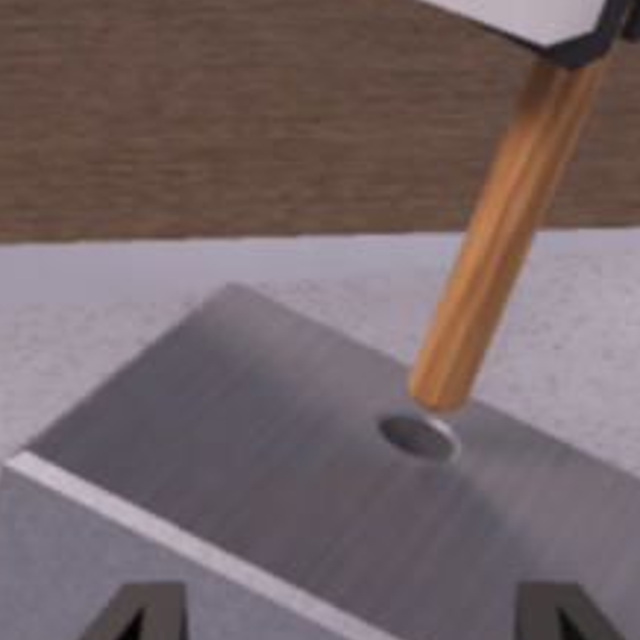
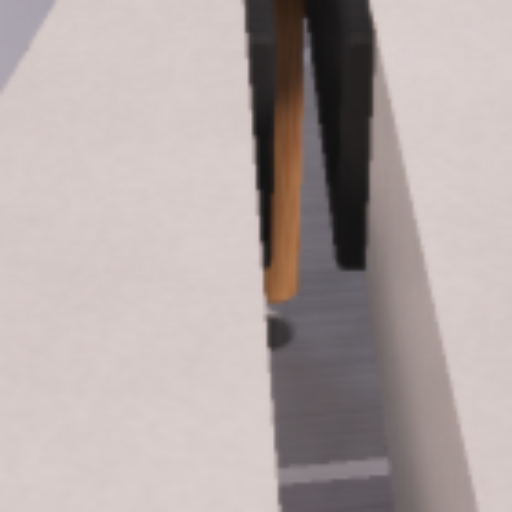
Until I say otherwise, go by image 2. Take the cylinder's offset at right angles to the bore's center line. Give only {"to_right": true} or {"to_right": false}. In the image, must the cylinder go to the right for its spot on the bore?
{"to_right": false}
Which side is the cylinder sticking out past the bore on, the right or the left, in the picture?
right
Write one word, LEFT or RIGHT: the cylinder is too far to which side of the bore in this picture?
RIGHT
